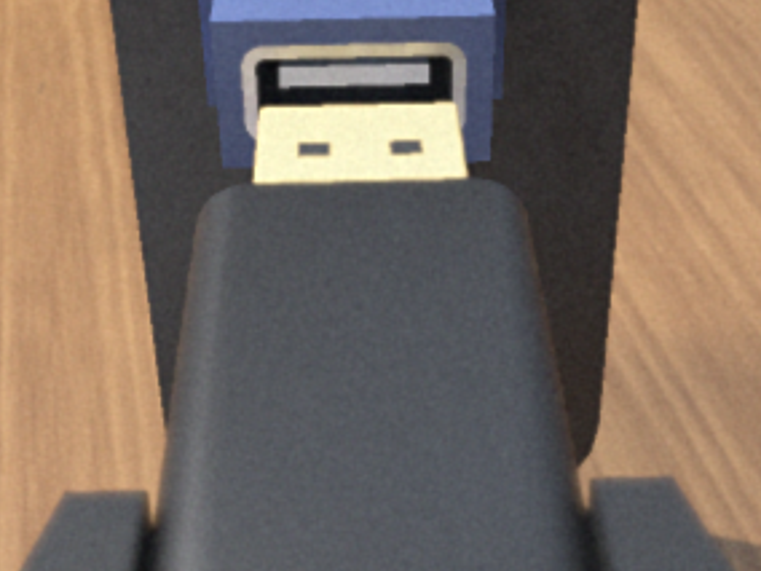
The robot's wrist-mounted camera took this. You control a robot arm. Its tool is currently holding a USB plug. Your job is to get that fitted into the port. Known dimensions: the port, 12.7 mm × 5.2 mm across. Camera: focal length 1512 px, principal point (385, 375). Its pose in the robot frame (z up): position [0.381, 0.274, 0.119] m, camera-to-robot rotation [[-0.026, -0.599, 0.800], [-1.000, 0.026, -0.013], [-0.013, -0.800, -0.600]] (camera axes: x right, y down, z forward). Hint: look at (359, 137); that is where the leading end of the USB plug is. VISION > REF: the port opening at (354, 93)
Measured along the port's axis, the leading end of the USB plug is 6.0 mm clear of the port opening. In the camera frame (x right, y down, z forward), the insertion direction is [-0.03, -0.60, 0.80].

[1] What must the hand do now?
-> It's lined up and straight, so guide it straight in.
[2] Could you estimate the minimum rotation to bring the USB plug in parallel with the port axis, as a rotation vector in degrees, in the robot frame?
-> [0, 0, 0]
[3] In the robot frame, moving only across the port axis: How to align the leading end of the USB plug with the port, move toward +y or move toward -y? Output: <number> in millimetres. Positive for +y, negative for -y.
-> 0
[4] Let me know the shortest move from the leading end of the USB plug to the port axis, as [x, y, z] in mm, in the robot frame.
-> [0.0, 0.2, 0.0]
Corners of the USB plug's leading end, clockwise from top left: (259, 106), (457, 101), (456, 167), (264, 171)
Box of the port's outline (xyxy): [254, 54, 453, 131]
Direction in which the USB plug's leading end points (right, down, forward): [-0.03, -0.60, 0.80]
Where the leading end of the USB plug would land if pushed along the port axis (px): (358, 93)
